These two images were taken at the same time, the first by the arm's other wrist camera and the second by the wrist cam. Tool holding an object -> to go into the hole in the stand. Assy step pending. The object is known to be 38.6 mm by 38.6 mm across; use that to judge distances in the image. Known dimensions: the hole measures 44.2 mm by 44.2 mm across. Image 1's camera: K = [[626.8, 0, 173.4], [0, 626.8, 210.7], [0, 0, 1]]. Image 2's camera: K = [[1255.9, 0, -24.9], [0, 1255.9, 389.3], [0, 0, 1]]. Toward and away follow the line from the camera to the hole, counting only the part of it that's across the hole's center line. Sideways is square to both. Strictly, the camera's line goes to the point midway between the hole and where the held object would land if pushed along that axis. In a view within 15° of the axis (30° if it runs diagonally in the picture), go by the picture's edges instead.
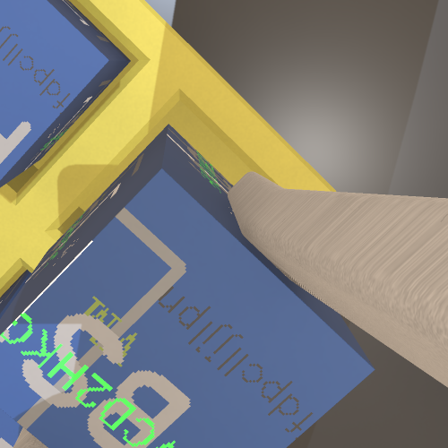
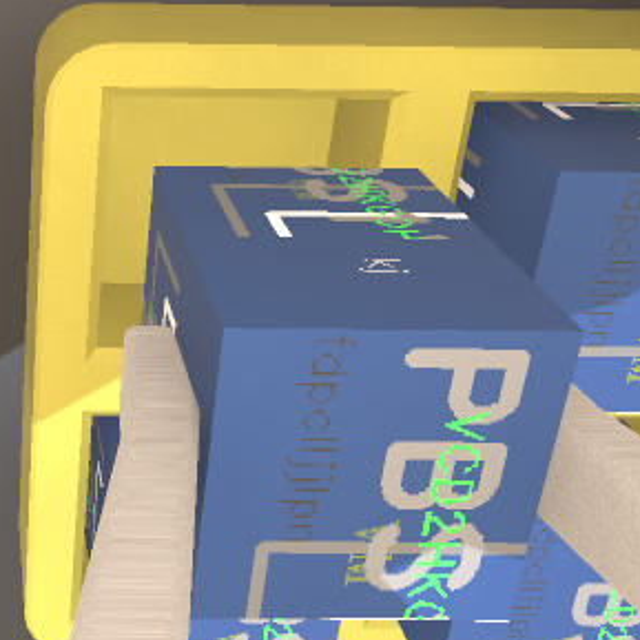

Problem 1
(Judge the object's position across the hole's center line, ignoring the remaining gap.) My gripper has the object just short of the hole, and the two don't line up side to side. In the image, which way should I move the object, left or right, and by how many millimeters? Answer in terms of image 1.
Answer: Right, 2.4 mm
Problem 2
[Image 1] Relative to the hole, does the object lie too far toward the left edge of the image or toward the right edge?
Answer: It lies too far toward the left edge.
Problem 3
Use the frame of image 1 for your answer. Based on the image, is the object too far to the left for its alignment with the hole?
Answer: Yes
